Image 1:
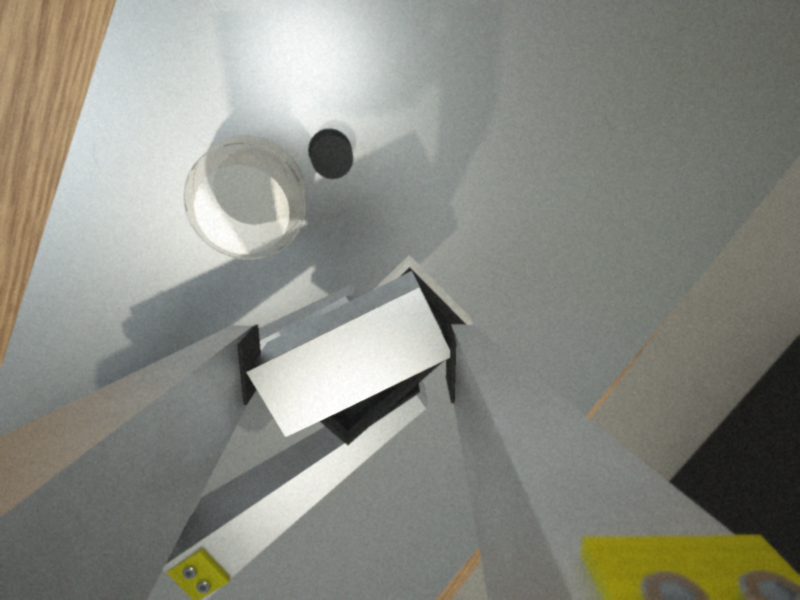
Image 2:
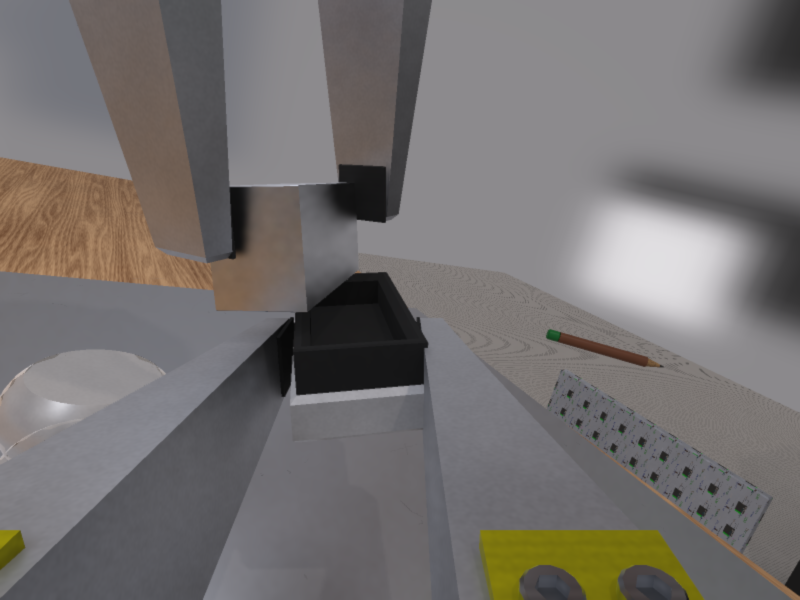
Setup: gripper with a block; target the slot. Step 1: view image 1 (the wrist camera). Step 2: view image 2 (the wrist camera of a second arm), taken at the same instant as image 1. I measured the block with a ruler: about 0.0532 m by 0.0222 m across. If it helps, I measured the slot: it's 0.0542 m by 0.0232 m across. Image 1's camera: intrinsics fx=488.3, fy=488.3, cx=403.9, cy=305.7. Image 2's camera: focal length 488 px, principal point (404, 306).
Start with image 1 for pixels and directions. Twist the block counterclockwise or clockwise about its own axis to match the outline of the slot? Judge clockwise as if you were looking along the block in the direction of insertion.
counterclockwise

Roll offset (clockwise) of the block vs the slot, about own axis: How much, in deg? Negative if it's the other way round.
18

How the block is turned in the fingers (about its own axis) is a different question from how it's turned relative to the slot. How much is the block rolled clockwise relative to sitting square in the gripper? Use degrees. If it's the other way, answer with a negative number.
-26

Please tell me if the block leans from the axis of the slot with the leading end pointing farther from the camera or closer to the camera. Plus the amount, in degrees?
farther, 4 deg

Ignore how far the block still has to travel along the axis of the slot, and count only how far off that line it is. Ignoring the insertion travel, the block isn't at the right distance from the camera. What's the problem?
It's too close to the camera.

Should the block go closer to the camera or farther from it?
Farther

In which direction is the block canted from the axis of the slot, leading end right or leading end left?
left

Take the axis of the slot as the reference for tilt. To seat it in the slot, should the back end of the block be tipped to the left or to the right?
left
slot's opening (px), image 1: (377, 364)
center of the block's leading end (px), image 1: (354, 335)
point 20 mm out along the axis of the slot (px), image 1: (374, 390)
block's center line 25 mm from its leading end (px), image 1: (351, 360)
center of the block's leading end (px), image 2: (299, 287)
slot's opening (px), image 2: (350, 302)
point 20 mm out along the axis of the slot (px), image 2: (348, 232)
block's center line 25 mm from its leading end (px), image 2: (293, 196)
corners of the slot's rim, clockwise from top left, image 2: (308, 278), (377, 274), (409, 335), (310, 342)
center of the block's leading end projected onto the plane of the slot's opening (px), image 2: (300, 300)
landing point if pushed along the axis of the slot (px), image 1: (355, 331)

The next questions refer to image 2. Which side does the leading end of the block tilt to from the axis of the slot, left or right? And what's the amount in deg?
right, 1 deg
